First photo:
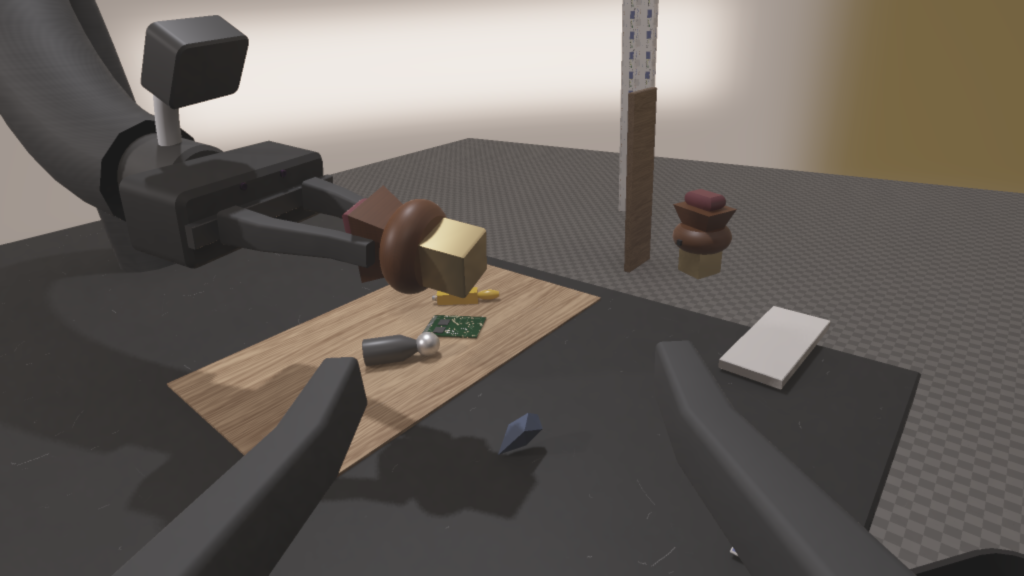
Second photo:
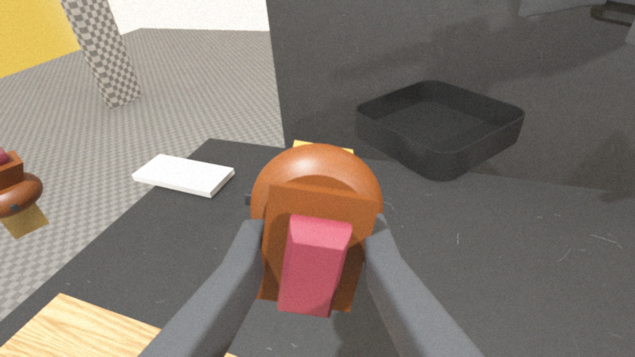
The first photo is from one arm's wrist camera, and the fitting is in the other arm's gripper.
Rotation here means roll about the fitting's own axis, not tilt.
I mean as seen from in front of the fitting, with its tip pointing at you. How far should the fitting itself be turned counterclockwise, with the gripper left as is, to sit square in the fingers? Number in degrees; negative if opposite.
-13.5
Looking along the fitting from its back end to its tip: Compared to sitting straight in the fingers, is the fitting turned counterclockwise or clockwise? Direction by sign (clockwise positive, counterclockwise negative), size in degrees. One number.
13.5
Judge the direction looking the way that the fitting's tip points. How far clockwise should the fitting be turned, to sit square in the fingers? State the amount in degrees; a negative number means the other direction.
-13.5
